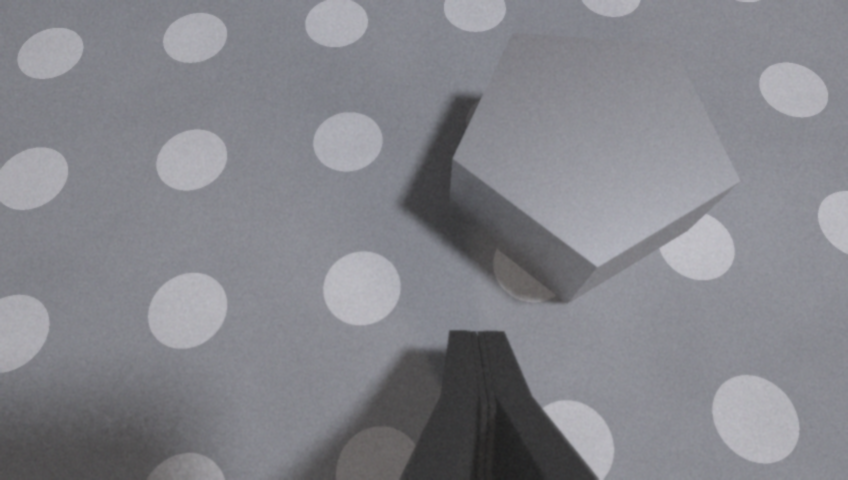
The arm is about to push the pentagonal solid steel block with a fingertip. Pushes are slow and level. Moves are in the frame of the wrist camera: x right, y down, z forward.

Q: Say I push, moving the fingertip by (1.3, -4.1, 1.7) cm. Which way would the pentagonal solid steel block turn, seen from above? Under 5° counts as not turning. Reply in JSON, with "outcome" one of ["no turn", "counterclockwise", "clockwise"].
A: {"outcome": "clockwise"}

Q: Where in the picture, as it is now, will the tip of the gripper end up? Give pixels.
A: (522, 194)

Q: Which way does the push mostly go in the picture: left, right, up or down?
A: up
